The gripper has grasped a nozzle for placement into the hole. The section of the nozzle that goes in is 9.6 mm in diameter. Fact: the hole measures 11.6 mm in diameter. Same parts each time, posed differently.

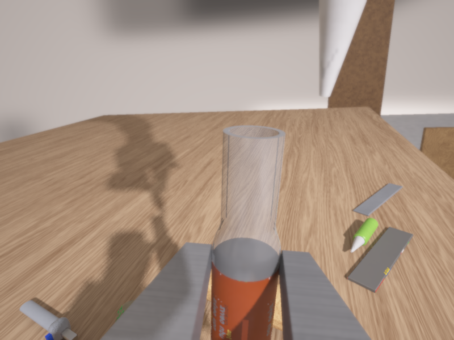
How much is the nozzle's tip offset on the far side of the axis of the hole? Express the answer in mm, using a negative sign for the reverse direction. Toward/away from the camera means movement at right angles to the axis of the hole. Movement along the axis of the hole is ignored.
-7
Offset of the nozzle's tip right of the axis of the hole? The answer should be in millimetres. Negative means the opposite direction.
+13
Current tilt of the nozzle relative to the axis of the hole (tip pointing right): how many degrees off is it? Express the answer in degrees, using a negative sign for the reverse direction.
-1
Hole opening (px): (253, 131)
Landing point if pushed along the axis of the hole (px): (317, 143)
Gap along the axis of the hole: 9 mm

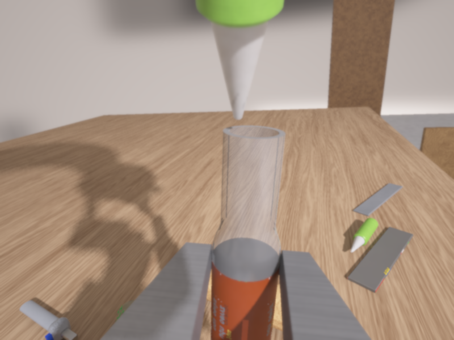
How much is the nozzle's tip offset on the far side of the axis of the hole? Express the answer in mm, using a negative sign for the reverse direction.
-2
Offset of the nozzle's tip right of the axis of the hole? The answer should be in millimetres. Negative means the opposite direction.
-4
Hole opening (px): (253, 131)
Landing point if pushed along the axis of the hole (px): (237, 132)
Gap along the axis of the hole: 4 mm

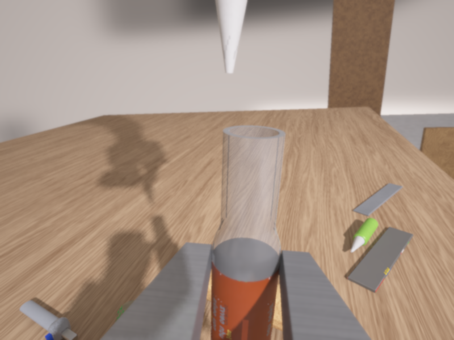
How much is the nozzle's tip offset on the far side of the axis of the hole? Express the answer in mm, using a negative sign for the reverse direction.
+10
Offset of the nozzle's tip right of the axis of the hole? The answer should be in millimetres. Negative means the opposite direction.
-7
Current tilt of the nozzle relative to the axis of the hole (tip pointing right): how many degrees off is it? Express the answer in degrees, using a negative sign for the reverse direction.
0
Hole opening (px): (253, 131)
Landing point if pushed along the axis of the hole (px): (227, 122)
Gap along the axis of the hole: 12 mm
